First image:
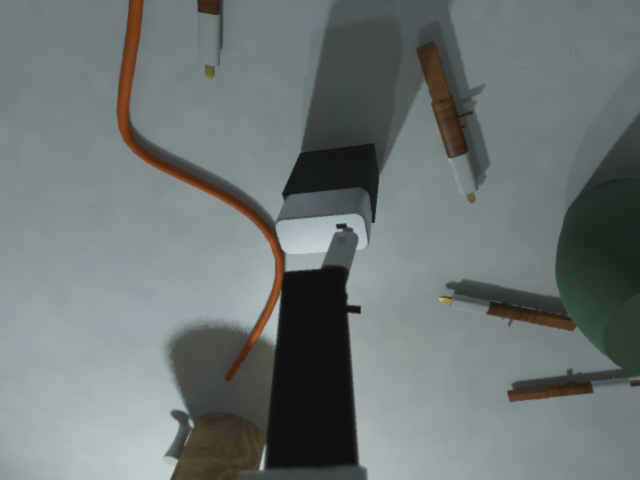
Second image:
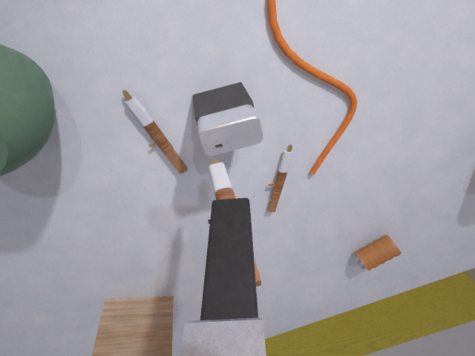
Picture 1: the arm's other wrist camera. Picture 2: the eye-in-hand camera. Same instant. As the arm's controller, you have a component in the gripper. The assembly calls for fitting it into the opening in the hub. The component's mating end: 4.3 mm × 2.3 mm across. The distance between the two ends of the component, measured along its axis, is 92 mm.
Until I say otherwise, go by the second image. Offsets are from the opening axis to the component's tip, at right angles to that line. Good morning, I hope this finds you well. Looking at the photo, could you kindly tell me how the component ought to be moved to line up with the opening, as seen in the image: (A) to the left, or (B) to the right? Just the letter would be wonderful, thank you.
B
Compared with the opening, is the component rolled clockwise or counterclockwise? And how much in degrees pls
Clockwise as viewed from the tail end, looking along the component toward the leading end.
Unclear from this view: somewhere between 14° clockwise and 16° counterclockwise. A closer look or another angle would help.
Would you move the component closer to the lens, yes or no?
Yes
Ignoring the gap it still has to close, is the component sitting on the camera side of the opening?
No
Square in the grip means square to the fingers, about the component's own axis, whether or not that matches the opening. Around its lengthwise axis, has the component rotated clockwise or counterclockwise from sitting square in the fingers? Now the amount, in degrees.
Unclear from this view: probably between 12° clockwise and 18° counterclockwise. A closer look or another angle would help.
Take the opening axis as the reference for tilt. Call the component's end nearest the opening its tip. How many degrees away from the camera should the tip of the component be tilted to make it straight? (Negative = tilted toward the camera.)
5°
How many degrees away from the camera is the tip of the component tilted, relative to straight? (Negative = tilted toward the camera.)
-5°
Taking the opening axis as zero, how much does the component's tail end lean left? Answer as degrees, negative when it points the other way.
-3
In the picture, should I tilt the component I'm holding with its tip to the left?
No
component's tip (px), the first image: (349, 228)
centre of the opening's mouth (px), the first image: (341, 226)
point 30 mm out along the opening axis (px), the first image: (332, 268)
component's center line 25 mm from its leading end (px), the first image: (338, 260)
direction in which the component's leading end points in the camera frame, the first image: [0.22, -0.53, 0.82]
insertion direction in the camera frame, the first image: [0.16, -0.59, 0.79]
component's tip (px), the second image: (214, 159)
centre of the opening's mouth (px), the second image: (218, 146)
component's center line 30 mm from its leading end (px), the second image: (223, 189)
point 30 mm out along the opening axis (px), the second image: (224, 170)
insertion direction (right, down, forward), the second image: [-0.16, -0.60, 0.78]
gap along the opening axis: 8.5 mm
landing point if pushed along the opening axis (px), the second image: (213, 153)
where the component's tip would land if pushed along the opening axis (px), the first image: (351, 217)
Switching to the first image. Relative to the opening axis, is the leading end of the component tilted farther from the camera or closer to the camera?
farther
